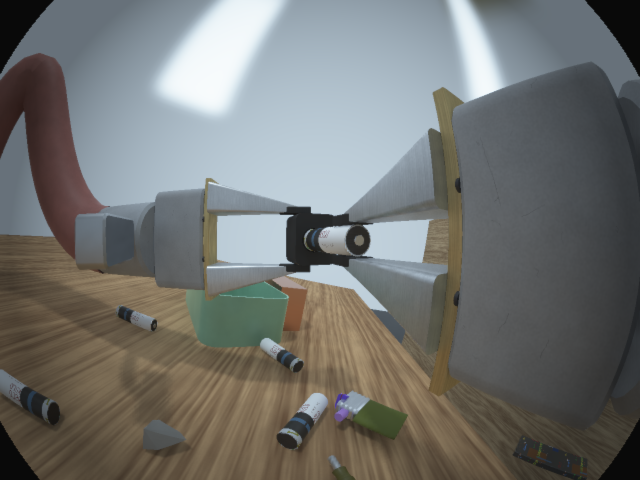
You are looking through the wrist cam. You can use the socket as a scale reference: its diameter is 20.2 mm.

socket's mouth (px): (313, 240)
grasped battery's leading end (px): (314, 240)
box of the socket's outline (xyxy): [302, 227, 324, 252]
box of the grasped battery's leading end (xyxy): [303, 229, 324, 251]
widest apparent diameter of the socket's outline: 24 px
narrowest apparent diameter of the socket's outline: 22 px
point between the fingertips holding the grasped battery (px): (341, 240)
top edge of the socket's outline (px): (314, 227)
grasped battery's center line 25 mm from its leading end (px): (327, 240)
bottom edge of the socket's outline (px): (313, 252)
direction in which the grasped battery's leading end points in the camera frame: [-0.40, -0.03, 0.91]
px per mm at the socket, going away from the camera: 1.1
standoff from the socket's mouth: 0.2 mm
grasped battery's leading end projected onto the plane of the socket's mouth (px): (313, 240)
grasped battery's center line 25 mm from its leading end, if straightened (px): (327, 240)
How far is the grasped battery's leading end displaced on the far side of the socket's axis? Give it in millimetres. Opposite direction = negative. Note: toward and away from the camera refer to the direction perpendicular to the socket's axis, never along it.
0.0
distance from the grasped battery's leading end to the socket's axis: 0.0 mm
